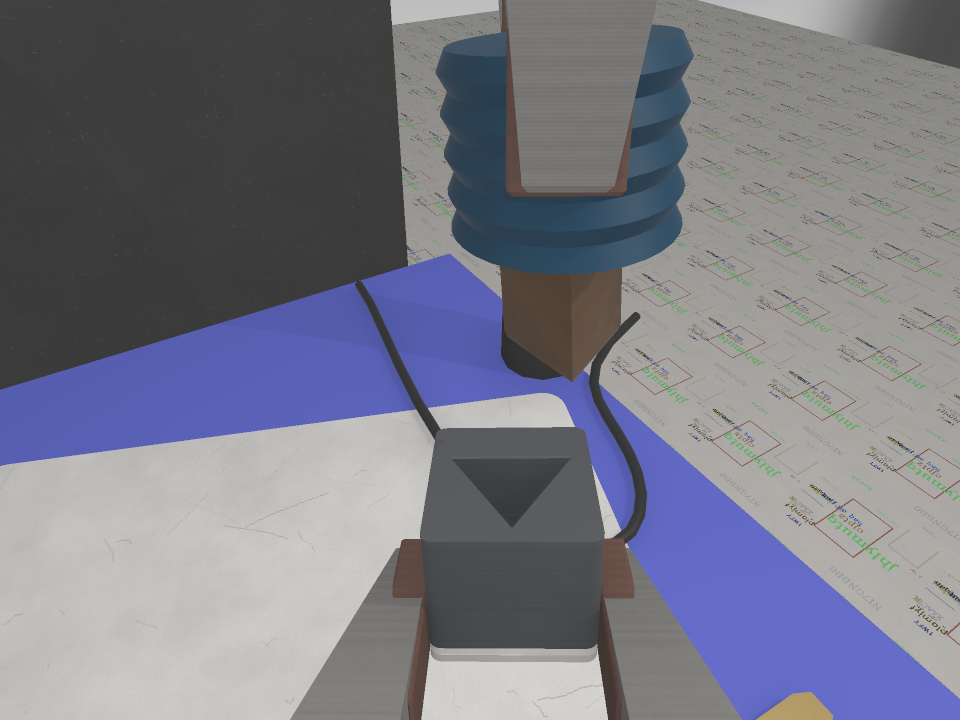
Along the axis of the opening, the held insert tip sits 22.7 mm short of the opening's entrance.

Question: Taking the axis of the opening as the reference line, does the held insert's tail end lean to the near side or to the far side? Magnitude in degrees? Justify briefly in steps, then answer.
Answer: Tip at (565, 348)
20 mm back along its center line: (563, 225)
If it were straight, that would be at (569, 223)
The difference has a component of 1.6 px to the near side
At about 1.95 px/mm, that's 1.6 / 1.95 = 0.8 mm
Its tail end leans asin(0.8 / 20) = 2° that way, so its tip points to the far side
=> 2° to the near side
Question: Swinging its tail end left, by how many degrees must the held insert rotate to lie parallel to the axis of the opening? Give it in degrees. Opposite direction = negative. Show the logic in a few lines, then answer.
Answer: Tip at (565, 348)
20 mm back along its center line: (563, 225)
If it were straight, that would be at (569, 223)
The difference has a component of 6.1 px left
At about 7.04 px/mm, that's 6.1 / 7.04 = 0.9 mm
Its tail end leans asin(0.9 / 20) = 3° that way, so its tip points right
=> -3
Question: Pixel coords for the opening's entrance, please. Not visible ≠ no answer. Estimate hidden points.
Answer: (511, 477)
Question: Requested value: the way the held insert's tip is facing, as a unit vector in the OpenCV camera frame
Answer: [0.08, 0.87, 0.49]
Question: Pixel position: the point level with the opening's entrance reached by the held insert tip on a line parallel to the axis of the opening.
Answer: (562, 467)
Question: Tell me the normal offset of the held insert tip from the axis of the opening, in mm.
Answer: 9.3
